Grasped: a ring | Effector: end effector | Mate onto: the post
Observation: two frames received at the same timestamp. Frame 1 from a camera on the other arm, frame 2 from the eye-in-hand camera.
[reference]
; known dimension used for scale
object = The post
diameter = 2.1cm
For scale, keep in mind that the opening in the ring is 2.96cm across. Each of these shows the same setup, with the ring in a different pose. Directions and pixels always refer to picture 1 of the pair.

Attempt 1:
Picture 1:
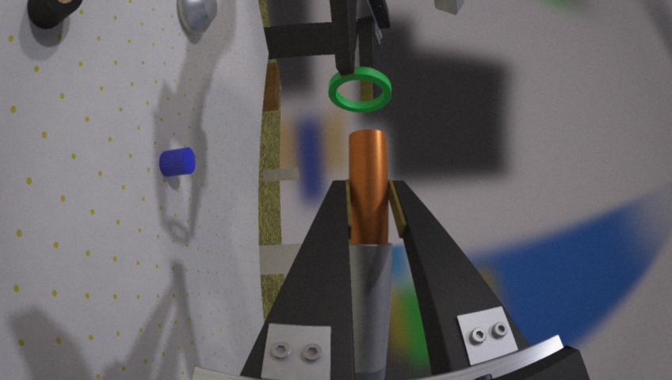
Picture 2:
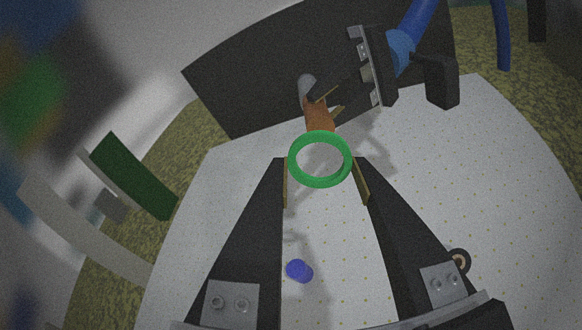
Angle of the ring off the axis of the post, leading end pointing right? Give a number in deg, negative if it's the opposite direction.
-2
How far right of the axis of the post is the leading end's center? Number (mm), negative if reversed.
-4.0
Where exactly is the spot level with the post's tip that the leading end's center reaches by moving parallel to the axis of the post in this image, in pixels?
(360, 140)

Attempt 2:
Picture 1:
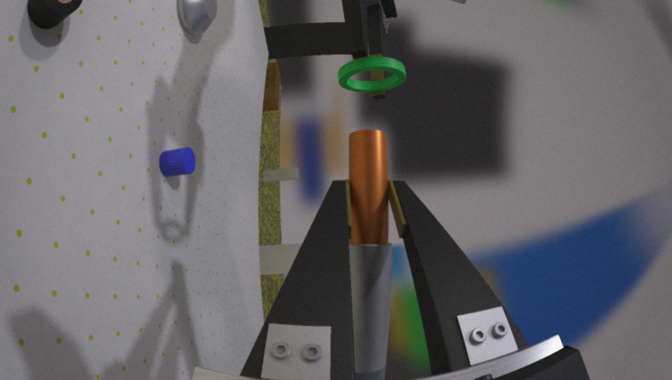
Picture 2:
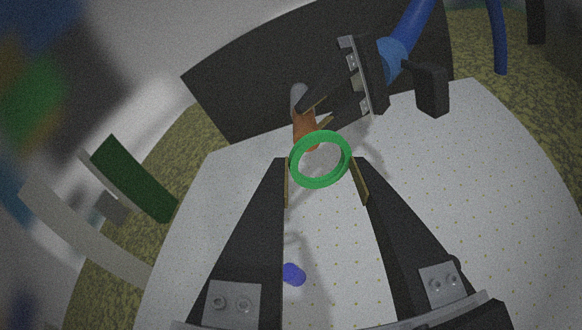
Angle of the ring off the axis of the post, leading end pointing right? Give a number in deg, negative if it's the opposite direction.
3
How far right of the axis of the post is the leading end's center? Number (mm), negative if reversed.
3.9
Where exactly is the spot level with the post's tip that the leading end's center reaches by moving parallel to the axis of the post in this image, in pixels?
(374, 132)

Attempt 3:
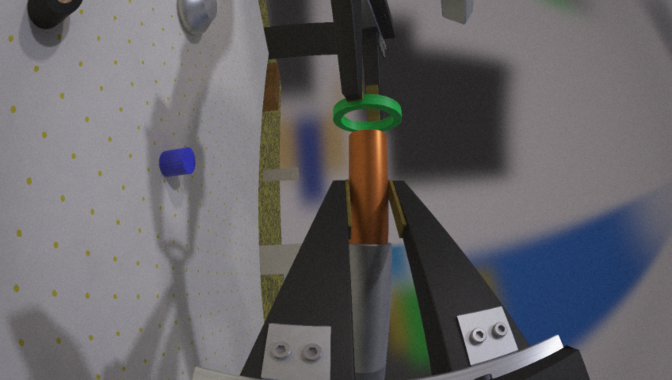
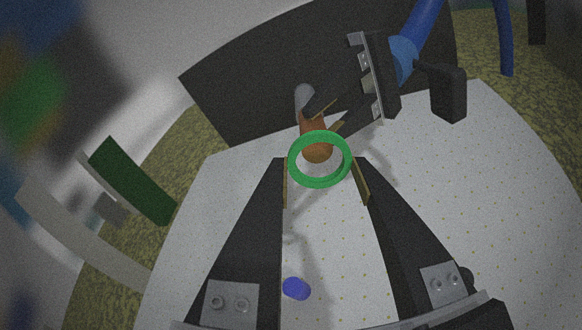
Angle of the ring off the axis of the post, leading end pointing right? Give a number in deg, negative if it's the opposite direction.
0
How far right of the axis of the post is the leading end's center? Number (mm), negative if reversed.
0.0
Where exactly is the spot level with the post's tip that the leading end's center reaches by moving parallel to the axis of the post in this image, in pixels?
(367, 136)
